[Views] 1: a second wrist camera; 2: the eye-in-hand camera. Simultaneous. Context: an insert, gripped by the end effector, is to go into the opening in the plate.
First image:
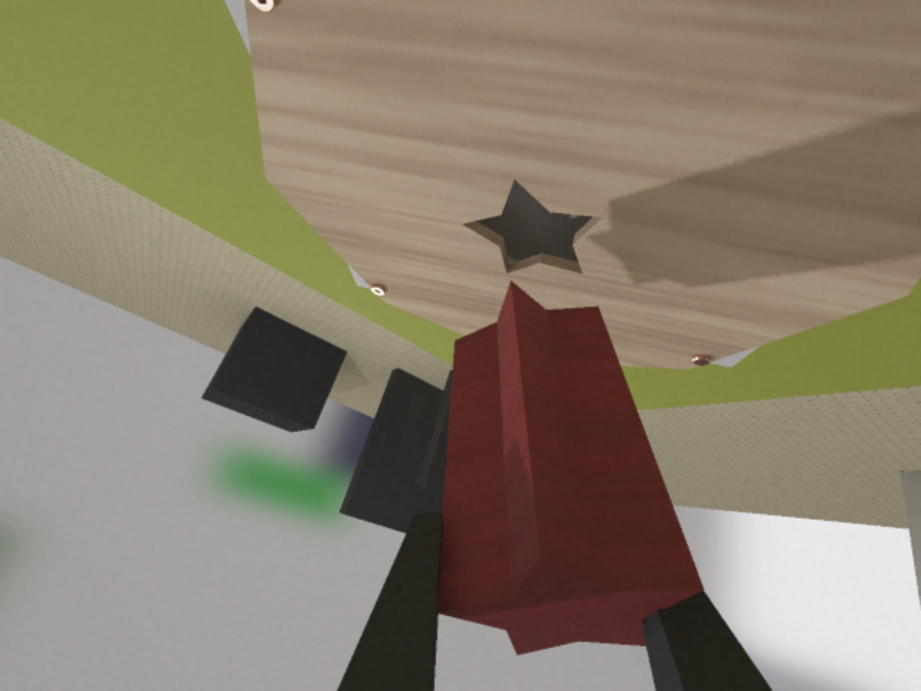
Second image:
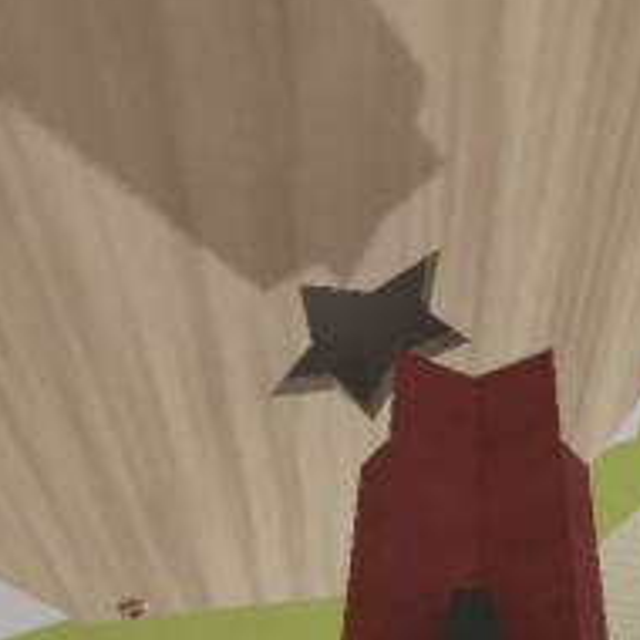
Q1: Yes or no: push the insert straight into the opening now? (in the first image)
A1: No. Swing the insert's back end 13 deg to the left and 26 deg further from the camera, pivoting on its tip. Move the insert 0.0064 m to the left and 0.0062 m nearer to the camera. Then guide it straight in.
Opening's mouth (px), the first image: (532, 237)
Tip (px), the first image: (529, 341)
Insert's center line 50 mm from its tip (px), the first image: (551, 505)
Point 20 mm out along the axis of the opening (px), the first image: (517, 291)
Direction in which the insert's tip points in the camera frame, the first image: [0.03, -0.64, 0.77]
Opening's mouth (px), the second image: (371, 342)
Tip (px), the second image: (474, 435)
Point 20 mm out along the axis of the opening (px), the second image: (413, 421)
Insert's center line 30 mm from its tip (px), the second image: (474, 557)
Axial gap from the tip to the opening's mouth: 0.0312 m
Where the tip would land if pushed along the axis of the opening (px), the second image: (404, 308)
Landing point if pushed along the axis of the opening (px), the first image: (549, 254)
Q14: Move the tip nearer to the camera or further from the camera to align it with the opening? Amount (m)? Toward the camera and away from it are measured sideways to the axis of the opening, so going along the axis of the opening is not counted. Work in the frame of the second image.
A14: Further, 0.0035 m
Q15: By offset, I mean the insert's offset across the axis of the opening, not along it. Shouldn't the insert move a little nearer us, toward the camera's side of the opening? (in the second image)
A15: No
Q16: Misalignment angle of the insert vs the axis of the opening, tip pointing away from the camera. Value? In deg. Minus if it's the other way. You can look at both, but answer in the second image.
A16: 23
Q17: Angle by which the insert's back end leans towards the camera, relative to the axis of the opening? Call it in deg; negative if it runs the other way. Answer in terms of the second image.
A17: 23
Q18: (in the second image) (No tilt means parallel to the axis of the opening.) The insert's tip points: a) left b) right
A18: b
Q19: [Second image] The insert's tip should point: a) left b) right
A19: a
